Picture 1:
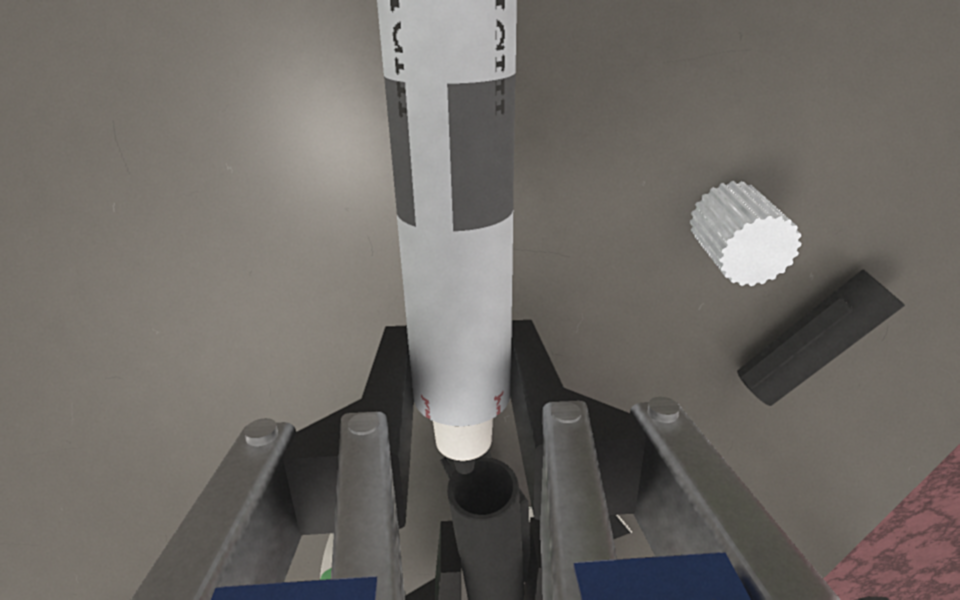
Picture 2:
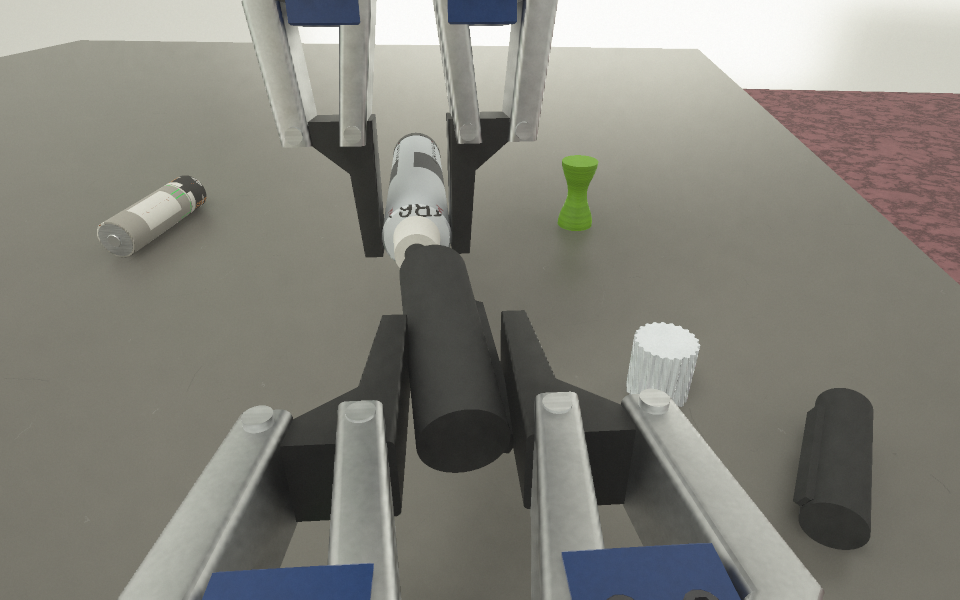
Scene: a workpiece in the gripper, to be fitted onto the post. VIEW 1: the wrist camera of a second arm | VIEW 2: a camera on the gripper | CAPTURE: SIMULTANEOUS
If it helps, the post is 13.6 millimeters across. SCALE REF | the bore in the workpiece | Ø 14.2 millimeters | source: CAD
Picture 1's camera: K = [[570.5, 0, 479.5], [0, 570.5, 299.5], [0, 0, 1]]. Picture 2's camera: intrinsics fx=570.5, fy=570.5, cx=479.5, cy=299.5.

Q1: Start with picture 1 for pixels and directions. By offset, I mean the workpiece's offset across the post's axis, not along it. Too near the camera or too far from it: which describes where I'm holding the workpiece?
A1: Too near the camera.

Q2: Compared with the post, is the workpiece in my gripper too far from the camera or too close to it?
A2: It's too close to the camera.

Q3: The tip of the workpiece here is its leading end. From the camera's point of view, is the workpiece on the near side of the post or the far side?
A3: The near side.

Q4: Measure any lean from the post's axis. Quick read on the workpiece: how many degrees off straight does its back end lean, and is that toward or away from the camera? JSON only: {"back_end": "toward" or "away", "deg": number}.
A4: {"back_end": "away", "deg": 9}

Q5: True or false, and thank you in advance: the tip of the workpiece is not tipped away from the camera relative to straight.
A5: True

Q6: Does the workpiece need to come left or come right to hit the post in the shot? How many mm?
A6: Left, 4.0 mm

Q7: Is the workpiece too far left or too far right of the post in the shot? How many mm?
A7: Right, 4.0 mm

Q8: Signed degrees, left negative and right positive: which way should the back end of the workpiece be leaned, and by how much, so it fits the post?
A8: -4°
